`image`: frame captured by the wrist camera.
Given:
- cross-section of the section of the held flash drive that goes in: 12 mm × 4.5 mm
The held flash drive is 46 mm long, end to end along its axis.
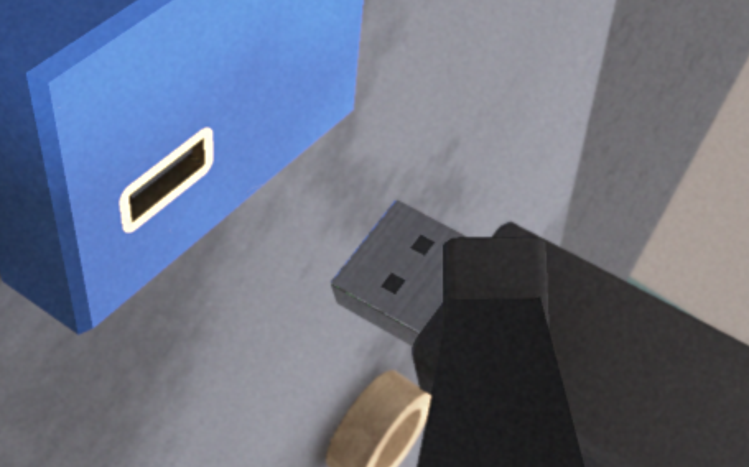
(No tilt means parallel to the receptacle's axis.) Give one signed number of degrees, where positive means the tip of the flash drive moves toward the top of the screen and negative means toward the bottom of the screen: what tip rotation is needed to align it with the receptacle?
3

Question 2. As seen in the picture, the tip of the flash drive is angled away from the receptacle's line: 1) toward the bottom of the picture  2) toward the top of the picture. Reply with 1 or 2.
1

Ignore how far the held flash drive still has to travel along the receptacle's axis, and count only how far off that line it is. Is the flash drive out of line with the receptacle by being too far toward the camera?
Yes

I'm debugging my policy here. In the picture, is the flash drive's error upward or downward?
Upward

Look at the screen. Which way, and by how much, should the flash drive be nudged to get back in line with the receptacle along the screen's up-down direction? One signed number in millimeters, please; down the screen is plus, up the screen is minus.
+5.2 mm

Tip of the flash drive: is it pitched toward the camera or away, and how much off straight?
Away, 4°

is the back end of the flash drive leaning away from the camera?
no

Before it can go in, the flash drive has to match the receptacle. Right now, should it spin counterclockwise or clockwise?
clockwise
